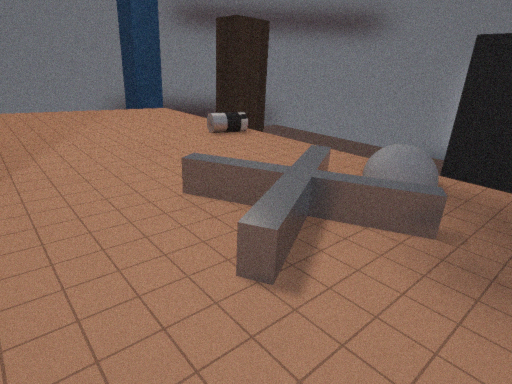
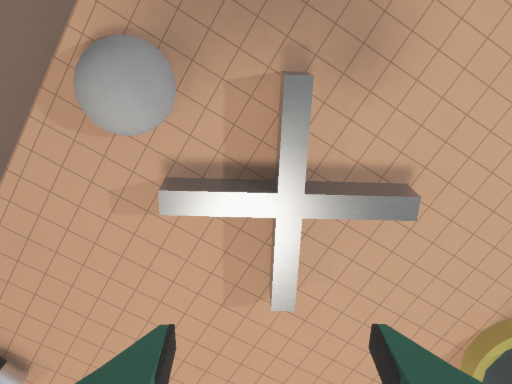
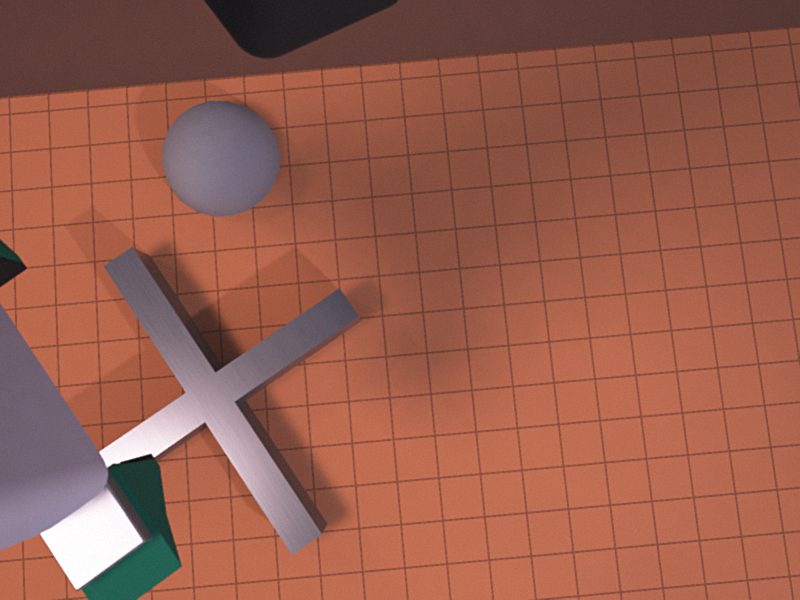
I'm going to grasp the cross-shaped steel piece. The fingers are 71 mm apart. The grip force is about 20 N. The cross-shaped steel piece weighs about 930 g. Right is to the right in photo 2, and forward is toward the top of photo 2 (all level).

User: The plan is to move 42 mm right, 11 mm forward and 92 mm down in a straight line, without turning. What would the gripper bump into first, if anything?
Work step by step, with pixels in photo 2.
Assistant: Path of the gripper's tip: (273, 335) to (337, 208)
Height above the table: 134 mm to 42 mm
Nothing is in the way.
Answer: Nothing
